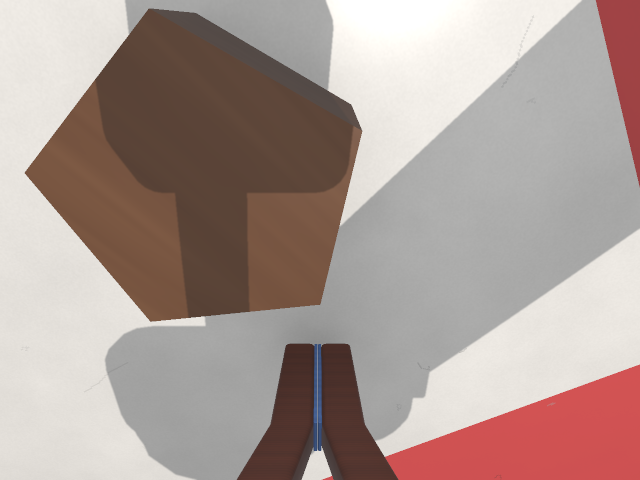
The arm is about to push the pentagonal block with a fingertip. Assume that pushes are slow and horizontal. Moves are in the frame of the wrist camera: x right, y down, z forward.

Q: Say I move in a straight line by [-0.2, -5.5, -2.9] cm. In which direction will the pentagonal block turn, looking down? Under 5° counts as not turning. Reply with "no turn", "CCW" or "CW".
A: CCW
